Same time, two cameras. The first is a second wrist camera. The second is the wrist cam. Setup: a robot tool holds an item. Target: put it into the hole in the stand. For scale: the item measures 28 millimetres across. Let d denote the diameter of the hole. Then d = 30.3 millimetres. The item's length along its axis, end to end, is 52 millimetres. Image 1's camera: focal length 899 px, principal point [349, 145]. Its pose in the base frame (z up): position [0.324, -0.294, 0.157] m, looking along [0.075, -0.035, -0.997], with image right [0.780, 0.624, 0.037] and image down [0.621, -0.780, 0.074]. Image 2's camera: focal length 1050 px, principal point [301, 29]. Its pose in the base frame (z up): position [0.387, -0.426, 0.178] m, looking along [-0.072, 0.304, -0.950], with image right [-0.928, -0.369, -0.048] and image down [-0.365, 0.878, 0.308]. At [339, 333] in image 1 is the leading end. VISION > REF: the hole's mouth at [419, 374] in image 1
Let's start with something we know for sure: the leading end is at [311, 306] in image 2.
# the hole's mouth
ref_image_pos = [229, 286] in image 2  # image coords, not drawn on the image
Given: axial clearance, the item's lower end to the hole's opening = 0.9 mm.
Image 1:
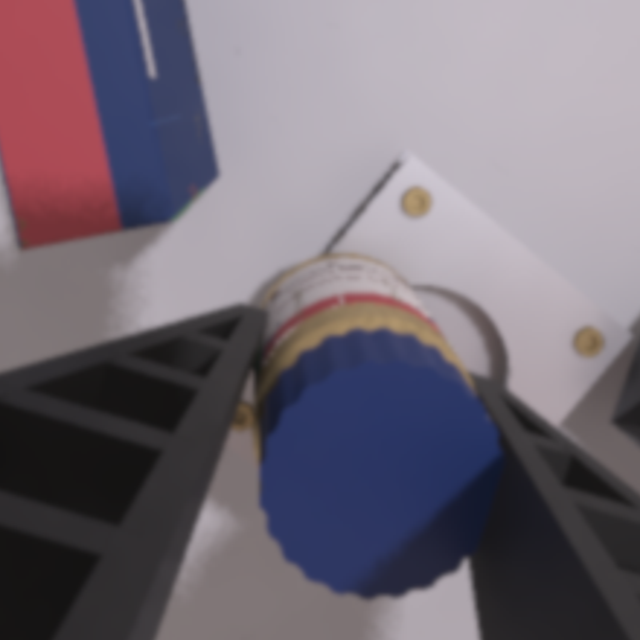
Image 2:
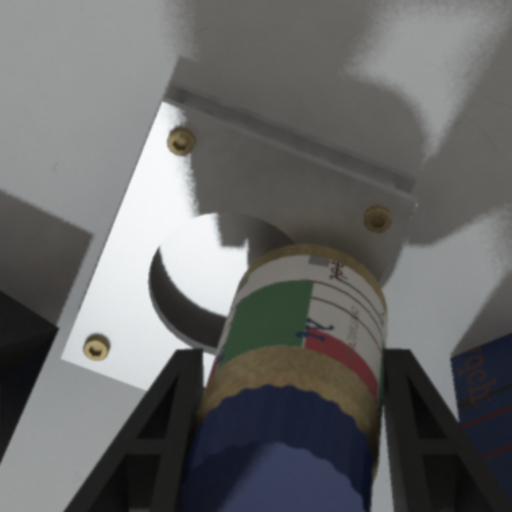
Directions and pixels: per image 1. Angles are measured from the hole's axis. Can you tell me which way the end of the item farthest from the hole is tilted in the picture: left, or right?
Right

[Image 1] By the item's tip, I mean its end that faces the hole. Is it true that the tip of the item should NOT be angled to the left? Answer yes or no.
yes

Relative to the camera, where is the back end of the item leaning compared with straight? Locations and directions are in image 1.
Away from the camera

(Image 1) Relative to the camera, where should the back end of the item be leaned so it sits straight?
Toward the camera

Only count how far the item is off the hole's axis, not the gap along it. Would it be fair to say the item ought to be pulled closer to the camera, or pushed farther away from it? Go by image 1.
pushed

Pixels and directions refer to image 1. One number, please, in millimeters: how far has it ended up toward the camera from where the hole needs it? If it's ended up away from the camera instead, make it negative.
+10.1 mm

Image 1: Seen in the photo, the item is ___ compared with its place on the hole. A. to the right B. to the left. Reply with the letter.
B

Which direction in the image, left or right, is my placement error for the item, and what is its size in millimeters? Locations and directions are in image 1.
Left, 11.3 mm
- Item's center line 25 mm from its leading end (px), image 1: [355, 388]
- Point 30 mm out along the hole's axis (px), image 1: [445, 448]
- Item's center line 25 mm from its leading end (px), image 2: [295, 393]
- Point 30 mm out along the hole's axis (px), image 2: [208, 391]
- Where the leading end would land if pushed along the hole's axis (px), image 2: [311, 303]
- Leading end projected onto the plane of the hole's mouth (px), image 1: [339, 332]

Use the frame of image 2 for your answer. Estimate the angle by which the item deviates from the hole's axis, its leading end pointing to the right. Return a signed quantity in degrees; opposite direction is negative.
4

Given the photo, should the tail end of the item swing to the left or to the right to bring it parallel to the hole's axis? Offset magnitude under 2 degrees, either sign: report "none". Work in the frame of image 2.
Right

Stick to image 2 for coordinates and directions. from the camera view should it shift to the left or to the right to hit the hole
to the left

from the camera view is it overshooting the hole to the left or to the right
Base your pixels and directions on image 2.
to the right
